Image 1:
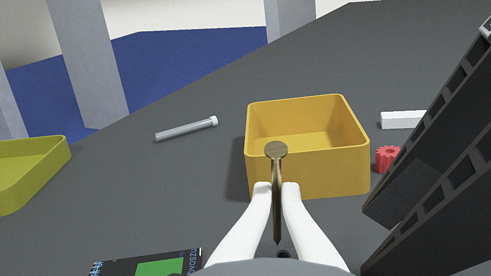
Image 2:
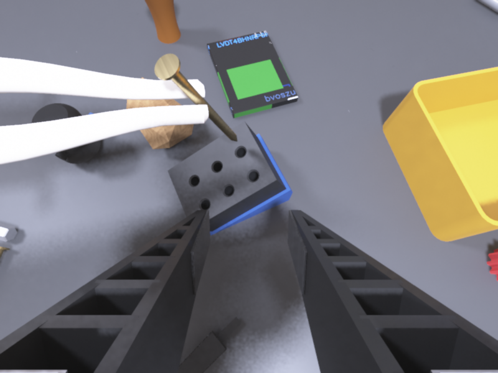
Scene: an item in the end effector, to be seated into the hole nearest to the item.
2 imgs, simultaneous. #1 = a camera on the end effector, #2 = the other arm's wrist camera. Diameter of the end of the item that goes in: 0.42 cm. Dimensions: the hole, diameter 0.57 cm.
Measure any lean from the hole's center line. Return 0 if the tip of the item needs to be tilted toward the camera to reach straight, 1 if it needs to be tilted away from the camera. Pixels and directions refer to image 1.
1
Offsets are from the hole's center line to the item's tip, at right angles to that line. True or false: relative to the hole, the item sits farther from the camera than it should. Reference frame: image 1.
True
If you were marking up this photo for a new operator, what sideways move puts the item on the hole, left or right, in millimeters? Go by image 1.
Right, 3.2 mm
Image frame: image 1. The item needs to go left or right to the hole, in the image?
Right
